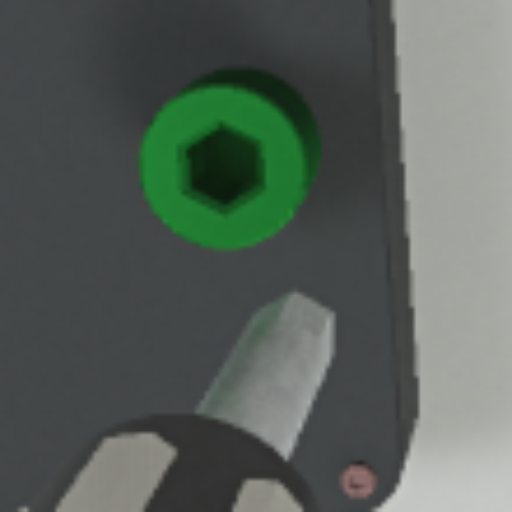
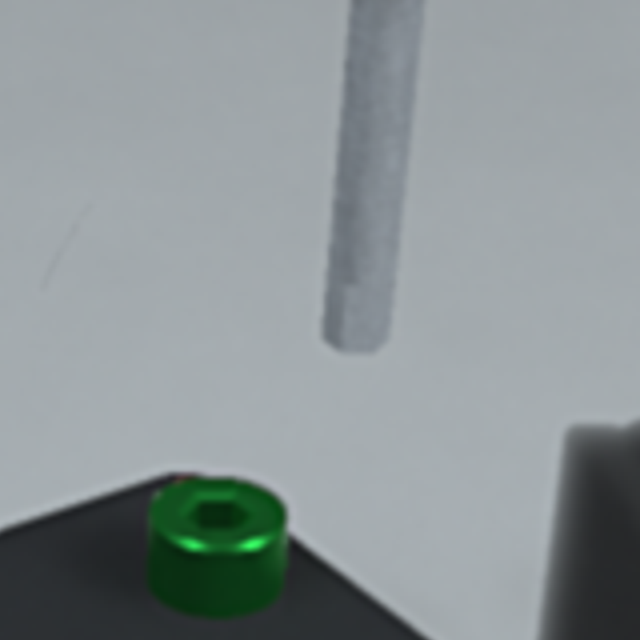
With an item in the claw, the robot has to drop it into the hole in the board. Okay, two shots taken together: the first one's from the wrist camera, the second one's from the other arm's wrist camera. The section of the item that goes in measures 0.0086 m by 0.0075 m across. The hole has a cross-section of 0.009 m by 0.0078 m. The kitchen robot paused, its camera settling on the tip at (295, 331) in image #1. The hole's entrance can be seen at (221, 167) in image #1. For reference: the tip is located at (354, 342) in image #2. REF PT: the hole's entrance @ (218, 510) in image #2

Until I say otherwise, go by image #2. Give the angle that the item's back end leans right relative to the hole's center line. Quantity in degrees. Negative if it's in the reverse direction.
0.0
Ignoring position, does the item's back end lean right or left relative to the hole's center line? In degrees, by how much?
0.0 degrees
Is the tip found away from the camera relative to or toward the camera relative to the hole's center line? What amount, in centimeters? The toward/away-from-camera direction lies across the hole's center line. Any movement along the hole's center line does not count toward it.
0.13 cm toward
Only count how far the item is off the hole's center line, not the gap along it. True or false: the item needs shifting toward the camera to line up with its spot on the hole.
False
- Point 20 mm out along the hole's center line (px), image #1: (183, 212)
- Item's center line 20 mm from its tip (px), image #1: (260, 400)
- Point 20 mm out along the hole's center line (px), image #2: (226, 377)
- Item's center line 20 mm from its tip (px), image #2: (369, 193)
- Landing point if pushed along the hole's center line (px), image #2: (337, 522)
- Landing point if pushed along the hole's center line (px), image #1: (332, 258)
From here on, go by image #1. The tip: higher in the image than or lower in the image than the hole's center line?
Lower
